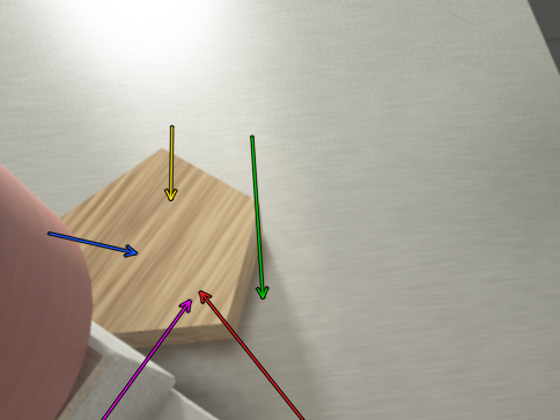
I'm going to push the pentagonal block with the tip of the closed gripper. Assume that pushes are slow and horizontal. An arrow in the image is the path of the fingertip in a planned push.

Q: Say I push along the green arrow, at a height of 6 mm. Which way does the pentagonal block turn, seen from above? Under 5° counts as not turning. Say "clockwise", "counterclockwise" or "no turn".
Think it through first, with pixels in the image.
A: The push goes from (252, 136) to (262, 297).
In the image, it goes mostly down.
The center of mass is at (169, 254). Projected to the push's height, it's at (175, 262).
The push's line passes right of the center of mass.
Pushing down, right of the center of mass, turns it clockwise.
Answer: clockwise
